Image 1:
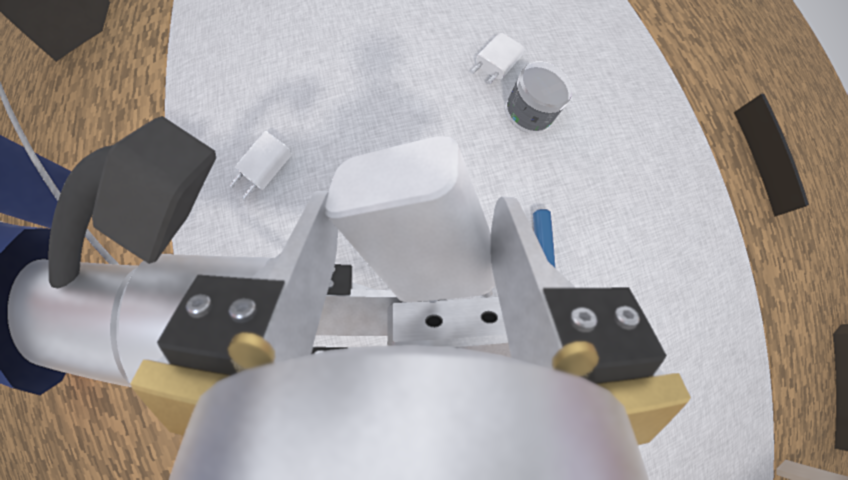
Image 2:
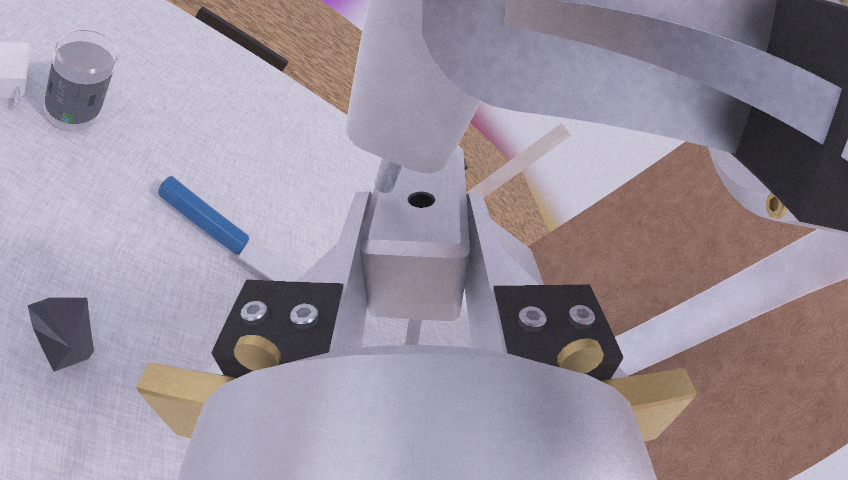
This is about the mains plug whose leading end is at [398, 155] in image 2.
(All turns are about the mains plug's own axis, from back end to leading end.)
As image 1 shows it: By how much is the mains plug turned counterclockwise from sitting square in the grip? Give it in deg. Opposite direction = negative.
-5
